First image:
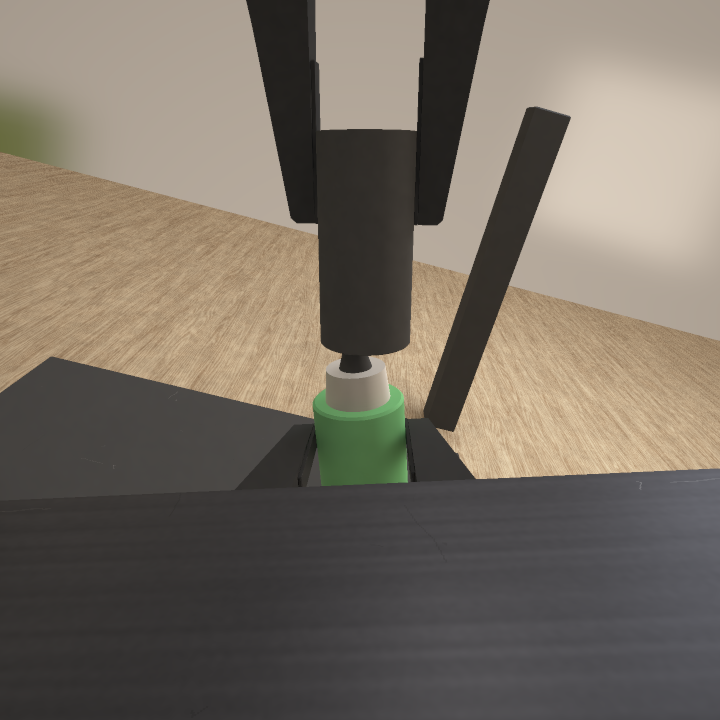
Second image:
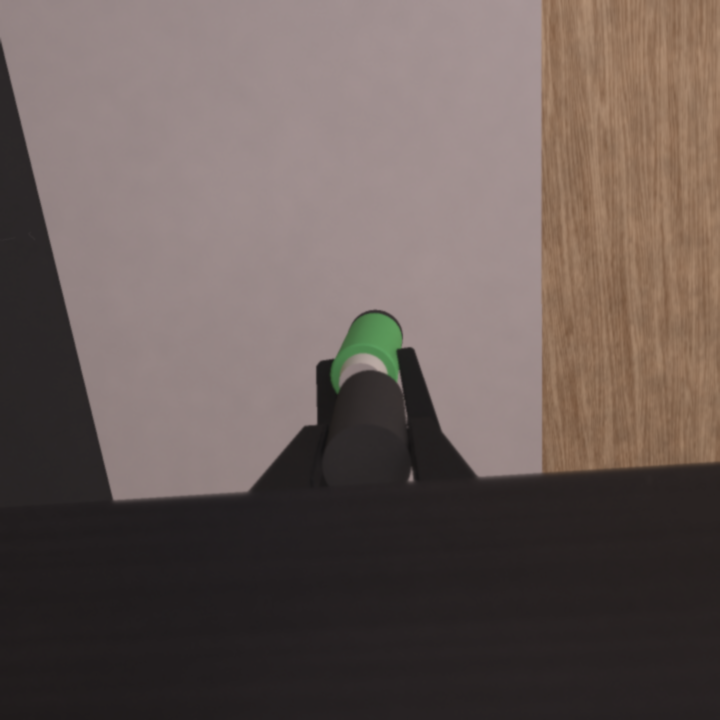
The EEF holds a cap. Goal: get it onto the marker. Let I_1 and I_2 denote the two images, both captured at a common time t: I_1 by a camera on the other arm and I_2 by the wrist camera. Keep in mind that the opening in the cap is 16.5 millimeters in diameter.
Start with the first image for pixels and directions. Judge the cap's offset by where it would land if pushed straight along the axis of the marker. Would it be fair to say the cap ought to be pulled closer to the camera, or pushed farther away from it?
pushed
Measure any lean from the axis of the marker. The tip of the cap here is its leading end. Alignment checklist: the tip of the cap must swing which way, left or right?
right
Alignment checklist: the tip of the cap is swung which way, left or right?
left
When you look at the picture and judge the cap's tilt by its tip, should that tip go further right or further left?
The tip should go further right.
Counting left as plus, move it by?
2.7 mm
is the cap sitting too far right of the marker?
yes
